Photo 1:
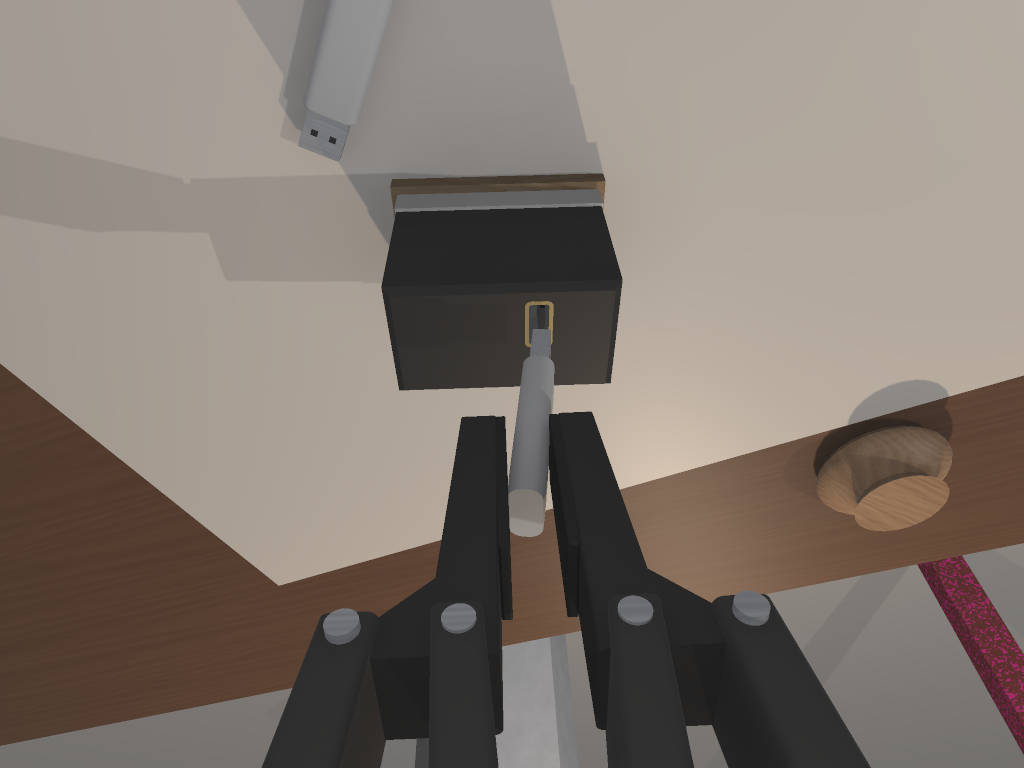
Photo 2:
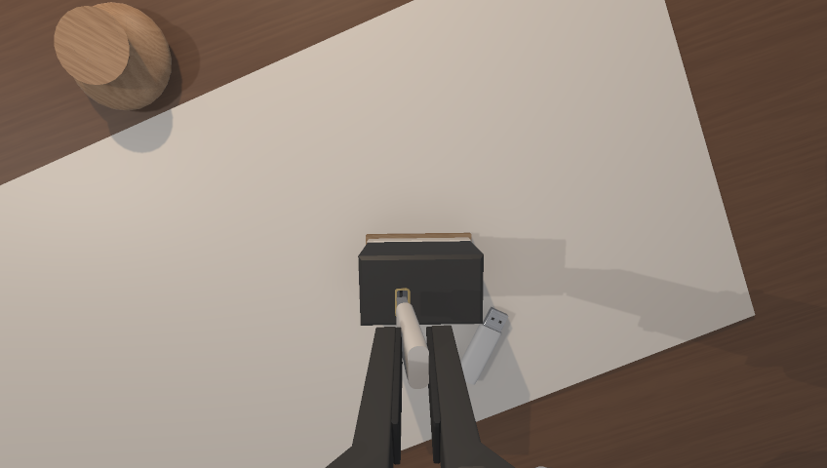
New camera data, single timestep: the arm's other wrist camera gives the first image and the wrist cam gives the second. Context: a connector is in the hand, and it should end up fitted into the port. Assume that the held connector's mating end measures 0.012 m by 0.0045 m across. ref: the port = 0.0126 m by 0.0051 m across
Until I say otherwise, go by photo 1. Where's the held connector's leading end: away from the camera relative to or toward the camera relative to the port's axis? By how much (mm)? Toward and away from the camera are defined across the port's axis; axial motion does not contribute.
0 mm
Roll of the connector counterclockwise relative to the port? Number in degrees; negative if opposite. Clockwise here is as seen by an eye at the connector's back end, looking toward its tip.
1
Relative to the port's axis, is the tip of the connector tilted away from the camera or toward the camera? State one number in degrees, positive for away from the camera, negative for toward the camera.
1
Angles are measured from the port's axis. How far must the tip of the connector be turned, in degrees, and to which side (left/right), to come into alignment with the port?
7 degrees, left
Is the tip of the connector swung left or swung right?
It's swung right.
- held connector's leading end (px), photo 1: [541, 347]
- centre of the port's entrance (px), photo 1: [538, 324]
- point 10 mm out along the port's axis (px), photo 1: [541, 349]
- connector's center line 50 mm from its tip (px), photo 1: [526, 507]
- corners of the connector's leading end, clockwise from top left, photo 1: [532, 328], [551, 328], [550, 366], [532, 365]
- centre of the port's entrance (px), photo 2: [402, 303]
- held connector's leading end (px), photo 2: [401, 309]
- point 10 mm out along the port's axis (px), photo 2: [402, 310]
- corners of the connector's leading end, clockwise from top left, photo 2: [396, 297], [406, 296], [406, 321], [397, 322]
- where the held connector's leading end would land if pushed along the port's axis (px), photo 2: [402, 302]
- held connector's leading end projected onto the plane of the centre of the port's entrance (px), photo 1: [539, 325]
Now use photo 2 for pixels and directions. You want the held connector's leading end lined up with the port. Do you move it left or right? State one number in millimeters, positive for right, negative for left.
0
